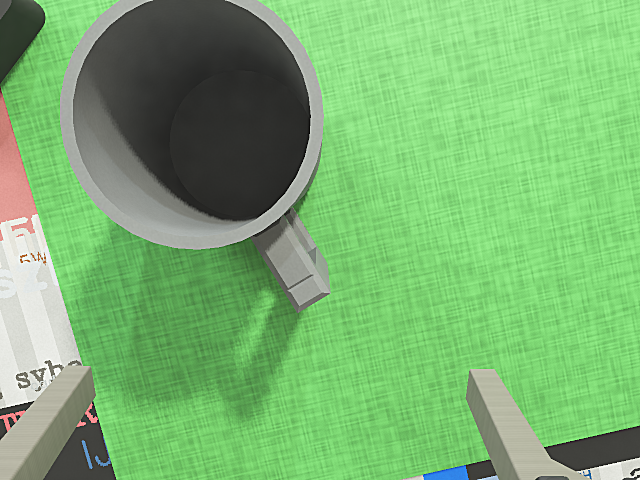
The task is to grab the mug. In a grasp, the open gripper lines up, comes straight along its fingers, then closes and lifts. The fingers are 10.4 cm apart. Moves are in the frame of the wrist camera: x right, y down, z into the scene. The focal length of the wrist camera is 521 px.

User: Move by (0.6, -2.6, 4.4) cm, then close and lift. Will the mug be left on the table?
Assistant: No

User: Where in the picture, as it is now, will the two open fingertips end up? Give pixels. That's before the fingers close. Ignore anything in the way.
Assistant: (163, 275) and (449, 277)

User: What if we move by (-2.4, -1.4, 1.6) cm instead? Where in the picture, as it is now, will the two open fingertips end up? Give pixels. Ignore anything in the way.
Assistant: (37, 322) and (373, 325)

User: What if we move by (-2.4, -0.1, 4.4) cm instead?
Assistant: (81, 345) and (367, 347)

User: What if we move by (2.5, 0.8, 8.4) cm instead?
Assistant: (232, 347) and (469, 349)

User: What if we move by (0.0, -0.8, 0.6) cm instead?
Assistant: (102, 347) and (462, 350)

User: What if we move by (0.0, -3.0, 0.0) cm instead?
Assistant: (93, 273) and (467, 276)

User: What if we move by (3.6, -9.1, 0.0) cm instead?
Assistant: (221, 55) and (595, 58)

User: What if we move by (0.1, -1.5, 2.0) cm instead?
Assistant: (125, 316) and (454, 319)
